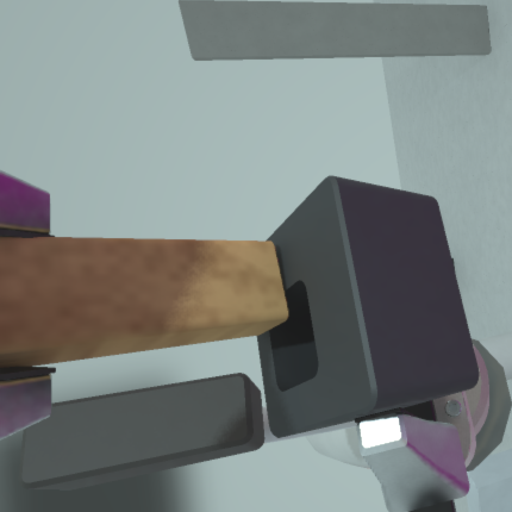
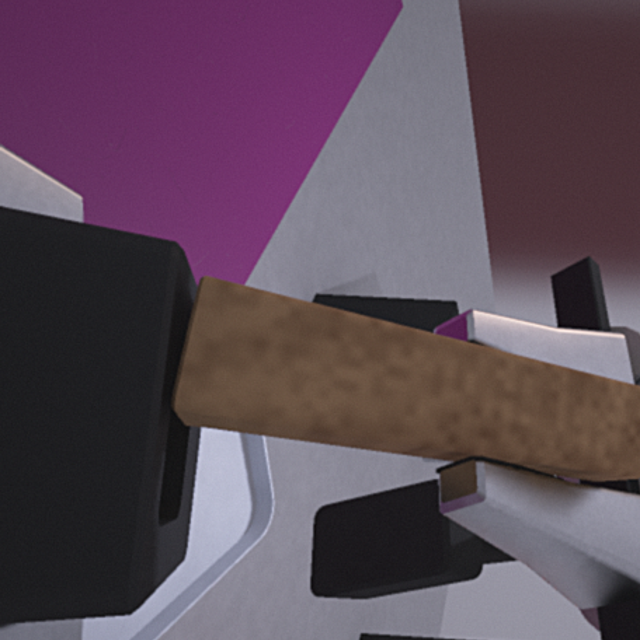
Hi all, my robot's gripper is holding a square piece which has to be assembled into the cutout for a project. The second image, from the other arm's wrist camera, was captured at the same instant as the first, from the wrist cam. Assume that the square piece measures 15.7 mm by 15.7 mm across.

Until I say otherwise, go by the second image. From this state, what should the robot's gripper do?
Tilt the square piece's tail end 5° up in the image, pivoting on its leading end. Twist it 3° counterclockwise, as seen from its tail end. Shift the square piece 12 mm down in the image and 5 mm away from the camera. Then slide it straight in.

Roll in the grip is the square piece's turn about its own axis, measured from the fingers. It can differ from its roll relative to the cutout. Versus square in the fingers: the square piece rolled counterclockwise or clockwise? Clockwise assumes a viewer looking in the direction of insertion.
Counterclockwise

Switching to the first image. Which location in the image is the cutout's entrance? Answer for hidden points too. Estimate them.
[290, 337]

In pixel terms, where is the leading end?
[265, 289]

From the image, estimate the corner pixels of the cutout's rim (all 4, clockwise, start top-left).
[265, 306], [304, 275], [320, 374], [278, 394]

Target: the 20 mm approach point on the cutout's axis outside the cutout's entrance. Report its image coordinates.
[162, 346]

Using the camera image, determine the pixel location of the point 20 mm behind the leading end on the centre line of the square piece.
[143, 297]

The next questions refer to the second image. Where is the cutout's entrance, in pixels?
[177, 450]

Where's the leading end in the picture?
[191, 354]

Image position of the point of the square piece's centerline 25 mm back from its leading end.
[401, 394]

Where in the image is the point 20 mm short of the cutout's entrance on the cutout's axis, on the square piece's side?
[347, 458]

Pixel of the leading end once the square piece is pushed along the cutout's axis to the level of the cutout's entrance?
[182, 353]

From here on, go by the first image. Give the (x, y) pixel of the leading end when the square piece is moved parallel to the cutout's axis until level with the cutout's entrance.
[270, 289]

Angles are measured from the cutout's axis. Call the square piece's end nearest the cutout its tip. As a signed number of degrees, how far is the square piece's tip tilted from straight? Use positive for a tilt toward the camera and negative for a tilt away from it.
-3°
